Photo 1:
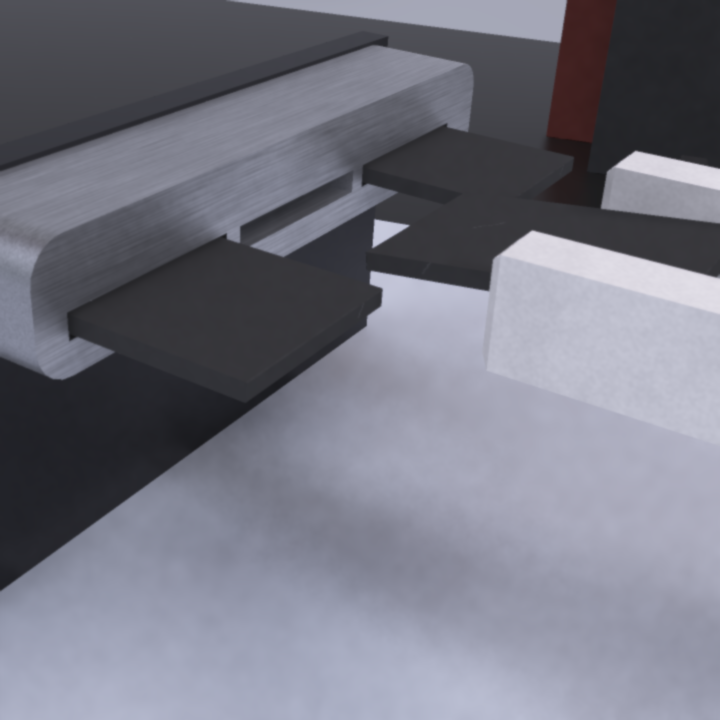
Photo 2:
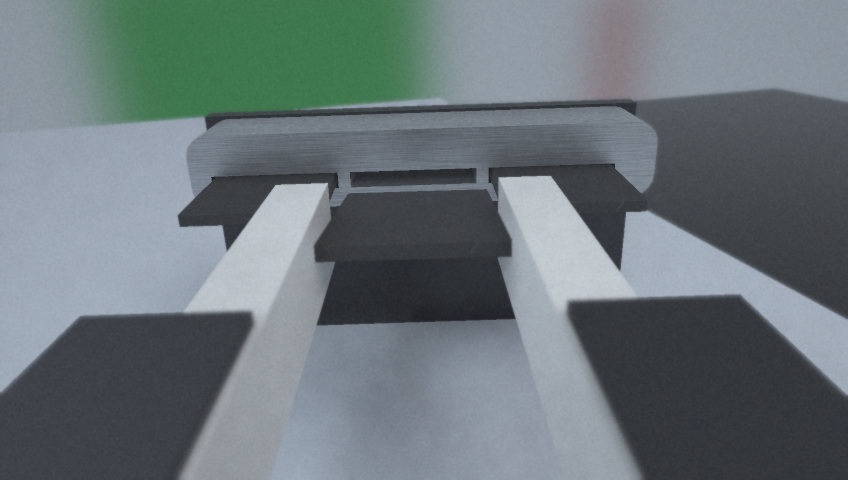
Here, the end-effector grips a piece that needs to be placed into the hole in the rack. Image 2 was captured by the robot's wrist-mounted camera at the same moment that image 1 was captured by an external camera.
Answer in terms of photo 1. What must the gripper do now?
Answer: Swing the piece's back end 7° toward the bottom of the picture and 4° away from the viewer, pivoting on its leading end. Shift the piece 2.4 mm toward the bottom of the picture. Then guide it straight in.
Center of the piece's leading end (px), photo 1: (418, 228)
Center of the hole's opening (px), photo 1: (300, 207)
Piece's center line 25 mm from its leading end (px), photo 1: (550, 247)
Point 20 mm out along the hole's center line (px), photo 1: (393, 234)
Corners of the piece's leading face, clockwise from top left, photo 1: (365, 251), (464, 191), (465, 208), (365, 270)
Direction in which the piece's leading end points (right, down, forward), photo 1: [-0.85, -0.19, 0.49]
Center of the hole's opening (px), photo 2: (413, 177)
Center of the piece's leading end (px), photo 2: (417, 197)
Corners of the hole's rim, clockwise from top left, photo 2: (349, 172), (476, 168), (476, 183), (350, 187)
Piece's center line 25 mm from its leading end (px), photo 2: (415, 218)
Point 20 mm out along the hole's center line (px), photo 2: (412, 199)
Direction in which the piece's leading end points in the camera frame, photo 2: [0.01, -0.26, 0.97]
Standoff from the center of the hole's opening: 24.3 mm
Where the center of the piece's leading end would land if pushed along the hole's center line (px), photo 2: (417, 171)
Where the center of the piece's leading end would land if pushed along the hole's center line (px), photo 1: (304, 195)
